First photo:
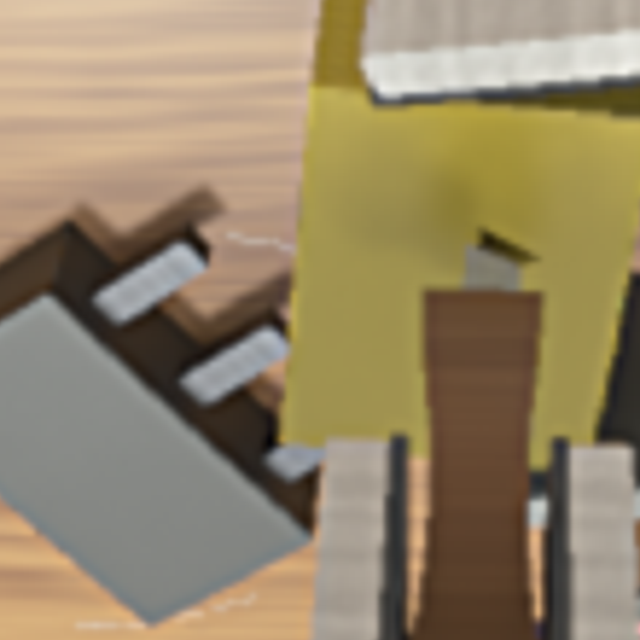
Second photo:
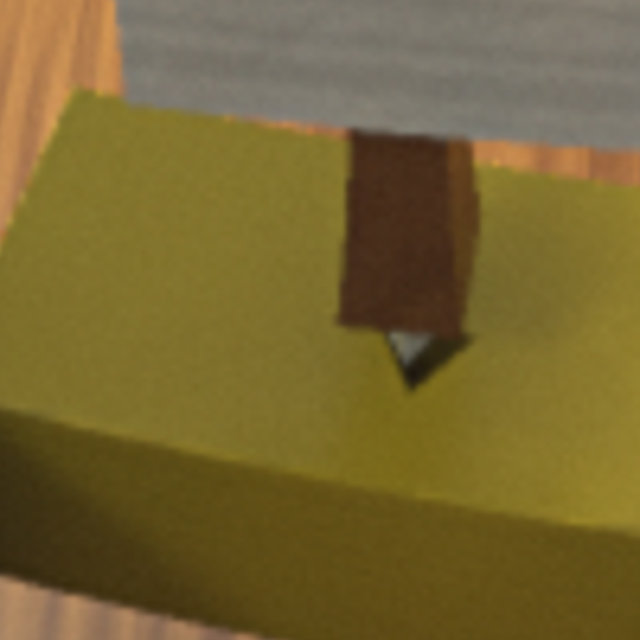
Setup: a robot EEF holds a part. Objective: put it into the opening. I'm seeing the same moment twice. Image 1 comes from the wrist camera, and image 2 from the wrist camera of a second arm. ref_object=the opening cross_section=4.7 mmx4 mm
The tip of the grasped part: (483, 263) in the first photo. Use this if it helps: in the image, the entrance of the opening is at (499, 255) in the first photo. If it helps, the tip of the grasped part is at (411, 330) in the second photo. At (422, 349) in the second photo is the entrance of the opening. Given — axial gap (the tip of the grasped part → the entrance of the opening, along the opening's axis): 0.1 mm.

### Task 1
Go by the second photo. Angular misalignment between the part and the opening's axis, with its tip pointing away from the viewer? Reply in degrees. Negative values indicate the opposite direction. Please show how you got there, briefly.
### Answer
Tip at (411, 330)
10 mm back along its center line: (409, 196)
If it were straight, that would be at (415, 194)
The difference has a component of 1.4 px toward the viewer
At about 17.27 px/mm, that's 1.4 / 17.27 = 0.1 mm
Its back end leans asin(0.1 / 10) = 1° that way, so its tip points away from the viewer
Answer: 1
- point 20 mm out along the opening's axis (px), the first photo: (491, 506)
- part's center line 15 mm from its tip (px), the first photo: (479, 452)
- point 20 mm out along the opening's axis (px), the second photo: (433, 59)
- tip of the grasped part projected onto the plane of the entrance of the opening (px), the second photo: (411, 332)
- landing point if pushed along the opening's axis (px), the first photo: (483, 262)

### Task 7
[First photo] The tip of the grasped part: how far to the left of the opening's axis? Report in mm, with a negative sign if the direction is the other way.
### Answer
0.9

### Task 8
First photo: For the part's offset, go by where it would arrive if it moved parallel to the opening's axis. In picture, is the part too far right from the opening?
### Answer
No
